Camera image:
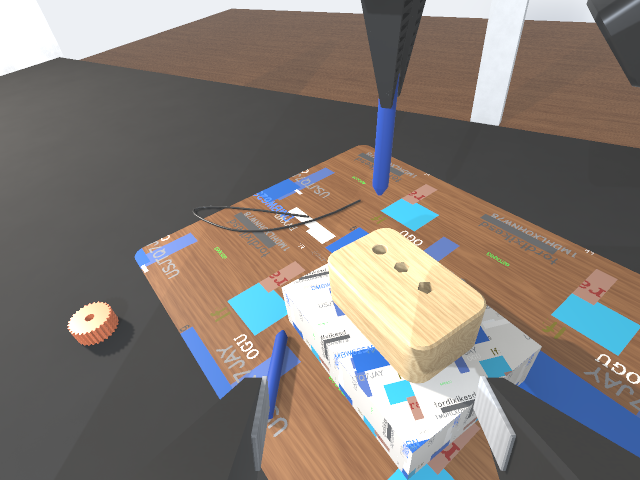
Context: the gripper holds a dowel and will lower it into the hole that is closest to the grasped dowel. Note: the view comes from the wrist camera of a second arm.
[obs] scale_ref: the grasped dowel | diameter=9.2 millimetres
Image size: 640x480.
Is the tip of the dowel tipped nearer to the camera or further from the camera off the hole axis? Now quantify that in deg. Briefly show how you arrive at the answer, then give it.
If it were straight, the dowel would be seen about 55° from end-on
It's seen about 65° from end-on
Its tail end leans 65 - 55 = 10° further from the camera, so its tip points nearer to the camera
Answer: nearer, 10°

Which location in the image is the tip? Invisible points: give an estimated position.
(379, 194)

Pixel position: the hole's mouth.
(379, 249)

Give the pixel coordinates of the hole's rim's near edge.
(379, 254)

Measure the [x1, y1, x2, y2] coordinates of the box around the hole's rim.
[372, 244, 387, 254]

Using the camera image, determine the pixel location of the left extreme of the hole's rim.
(372, 249)

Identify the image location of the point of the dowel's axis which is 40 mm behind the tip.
(385, 125)

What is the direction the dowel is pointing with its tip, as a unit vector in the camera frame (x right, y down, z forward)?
[0.00, 0.85, 0.52]

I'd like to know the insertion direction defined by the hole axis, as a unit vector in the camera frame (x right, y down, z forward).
[0.08, 0.75, 0.66]

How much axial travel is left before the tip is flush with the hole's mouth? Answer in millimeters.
43.7 mm

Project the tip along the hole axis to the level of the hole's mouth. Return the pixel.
(378, 249)

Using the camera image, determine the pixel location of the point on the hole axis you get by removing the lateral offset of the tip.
(381, 194)
